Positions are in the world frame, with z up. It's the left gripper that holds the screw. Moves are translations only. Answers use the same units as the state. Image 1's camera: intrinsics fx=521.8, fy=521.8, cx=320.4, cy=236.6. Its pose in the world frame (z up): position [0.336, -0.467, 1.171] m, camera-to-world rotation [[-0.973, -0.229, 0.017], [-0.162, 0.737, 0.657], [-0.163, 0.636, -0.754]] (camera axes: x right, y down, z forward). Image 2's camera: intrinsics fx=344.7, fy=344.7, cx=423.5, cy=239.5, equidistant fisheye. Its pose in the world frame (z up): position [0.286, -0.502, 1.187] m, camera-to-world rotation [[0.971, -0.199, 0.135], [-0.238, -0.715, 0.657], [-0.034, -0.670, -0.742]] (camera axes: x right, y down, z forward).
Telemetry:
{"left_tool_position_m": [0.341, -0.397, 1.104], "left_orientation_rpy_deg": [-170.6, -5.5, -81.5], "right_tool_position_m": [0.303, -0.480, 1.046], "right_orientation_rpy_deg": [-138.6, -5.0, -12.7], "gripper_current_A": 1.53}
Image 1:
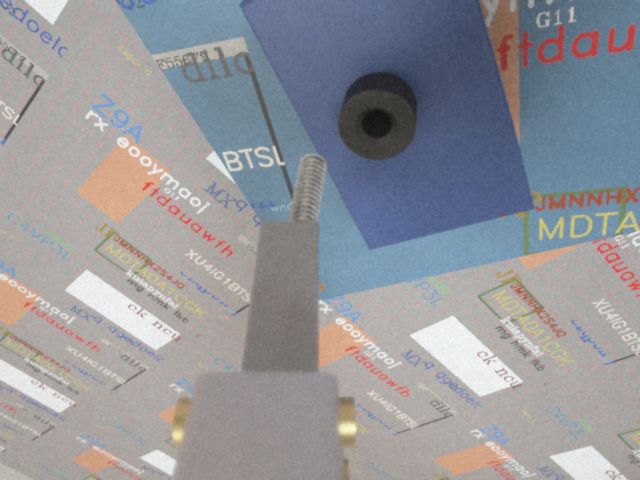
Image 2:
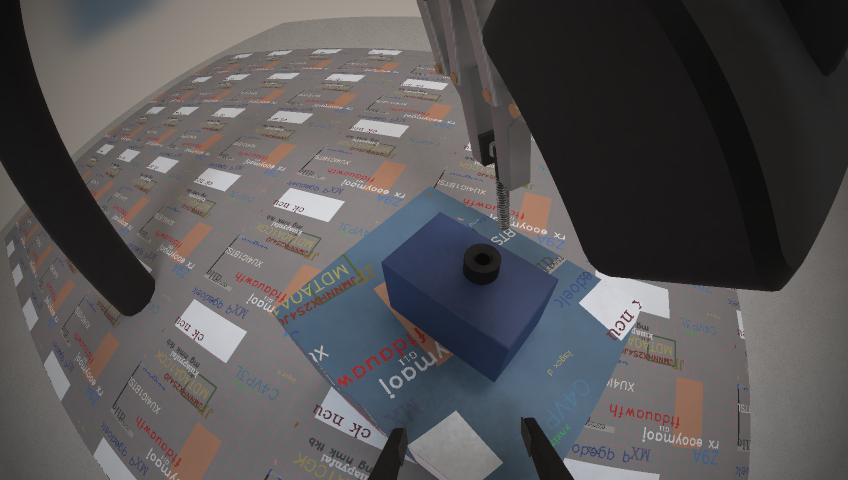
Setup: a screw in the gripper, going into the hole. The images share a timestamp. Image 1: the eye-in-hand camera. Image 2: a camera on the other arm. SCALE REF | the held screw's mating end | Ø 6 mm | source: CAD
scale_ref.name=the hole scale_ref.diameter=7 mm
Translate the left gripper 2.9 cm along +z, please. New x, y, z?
[0.341, -0.397, 1.133]
